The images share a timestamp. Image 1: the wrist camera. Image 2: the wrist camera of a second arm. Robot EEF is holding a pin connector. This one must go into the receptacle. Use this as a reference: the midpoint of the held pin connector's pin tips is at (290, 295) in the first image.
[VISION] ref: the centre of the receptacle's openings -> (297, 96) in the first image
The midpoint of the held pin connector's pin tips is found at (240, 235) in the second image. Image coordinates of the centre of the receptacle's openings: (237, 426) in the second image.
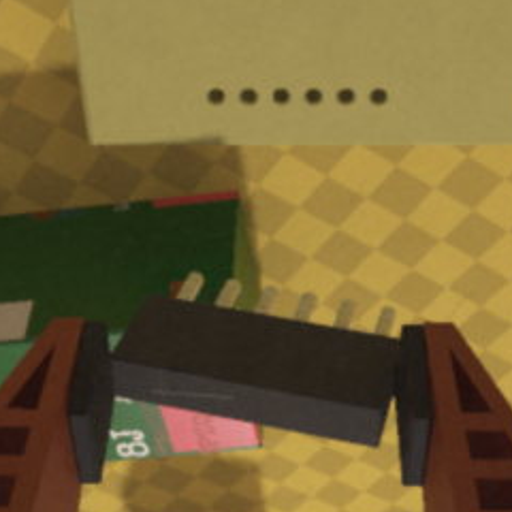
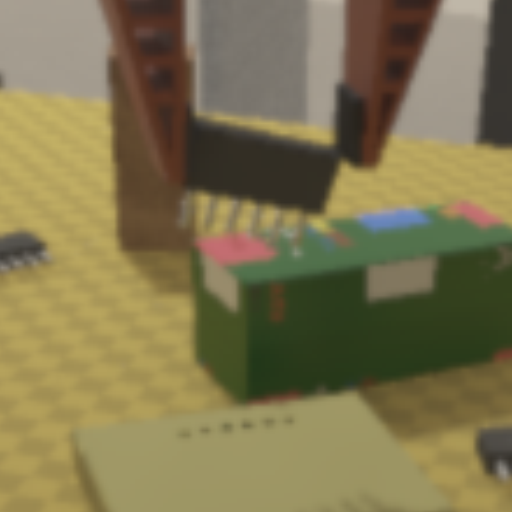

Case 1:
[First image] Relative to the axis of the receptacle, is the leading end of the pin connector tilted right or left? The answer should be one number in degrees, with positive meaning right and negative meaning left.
14
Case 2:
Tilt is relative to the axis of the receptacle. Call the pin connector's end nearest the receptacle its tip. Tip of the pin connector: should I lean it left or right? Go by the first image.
Left.
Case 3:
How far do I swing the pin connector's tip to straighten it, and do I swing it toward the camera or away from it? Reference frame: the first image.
8°, toward the camera
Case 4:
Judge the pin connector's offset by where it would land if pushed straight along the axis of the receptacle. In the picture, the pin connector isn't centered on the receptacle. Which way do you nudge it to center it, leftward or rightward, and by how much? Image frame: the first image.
Rightward, 0.9 mm
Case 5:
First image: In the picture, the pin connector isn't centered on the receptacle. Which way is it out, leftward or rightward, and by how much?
Leftward, 0.9 mm
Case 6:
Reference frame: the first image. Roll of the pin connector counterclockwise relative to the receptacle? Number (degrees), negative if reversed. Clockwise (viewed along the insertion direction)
-1
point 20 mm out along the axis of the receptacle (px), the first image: (297, 174)
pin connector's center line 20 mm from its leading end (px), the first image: (246, 393)
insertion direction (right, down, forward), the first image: [0.00, -0.69, 0.72]
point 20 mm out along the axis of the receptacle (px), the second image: (237, 345)
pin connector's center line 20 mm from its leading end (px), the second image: (267, 144)
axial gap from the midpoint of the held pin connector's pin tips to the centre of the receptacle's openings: 44.3 mm
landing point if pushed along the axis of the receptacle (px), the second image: (240, 424)
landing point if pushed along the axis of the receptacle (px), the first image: (291, 100)
